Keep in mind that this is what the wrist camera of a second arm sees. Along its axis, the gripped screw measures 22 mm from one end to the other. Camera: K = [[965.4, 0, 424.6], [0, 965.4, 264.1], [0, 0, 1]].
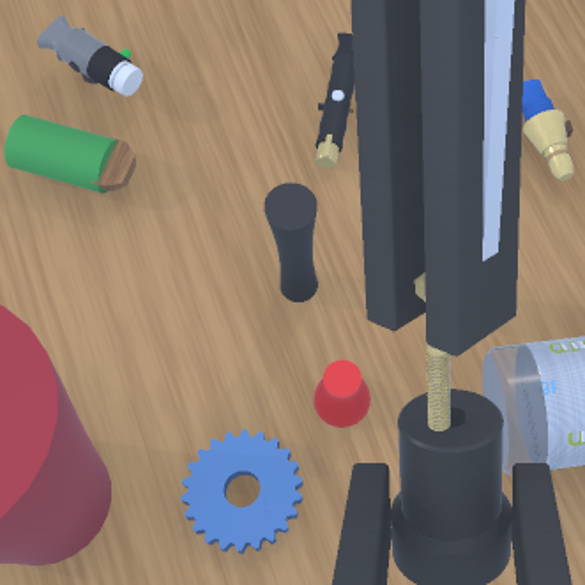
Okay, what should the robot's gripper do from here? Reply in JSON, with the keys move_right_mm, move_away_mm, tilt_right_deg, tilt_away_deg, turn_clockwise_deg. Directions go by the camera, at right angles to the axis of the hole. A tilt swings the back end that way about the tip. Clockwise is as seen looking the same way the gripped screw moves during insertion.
{"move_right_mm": 1.5, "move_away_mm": 1.8, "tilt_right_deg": 0, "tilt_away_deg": 0, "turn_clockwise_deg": 0}
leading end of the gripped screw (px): (439, 424)
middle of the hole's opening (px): (450, 417)
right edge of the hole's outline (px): (467, 417)
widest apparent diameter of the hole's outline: 34 px
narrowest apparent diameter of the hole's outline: 20 px
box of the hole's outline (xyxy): [433, 407, 467, 427]
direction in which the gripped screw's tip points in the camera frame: [0.02, 0.89, 0.45]
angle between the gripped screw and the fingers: 0 degrees
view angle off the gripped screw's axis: 54 degrees
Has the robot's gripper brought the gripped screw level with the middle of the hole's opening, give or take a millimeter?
yes
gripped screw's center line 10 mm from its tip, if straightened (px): (438, 359)
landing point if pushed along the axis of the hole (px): (439, 425)
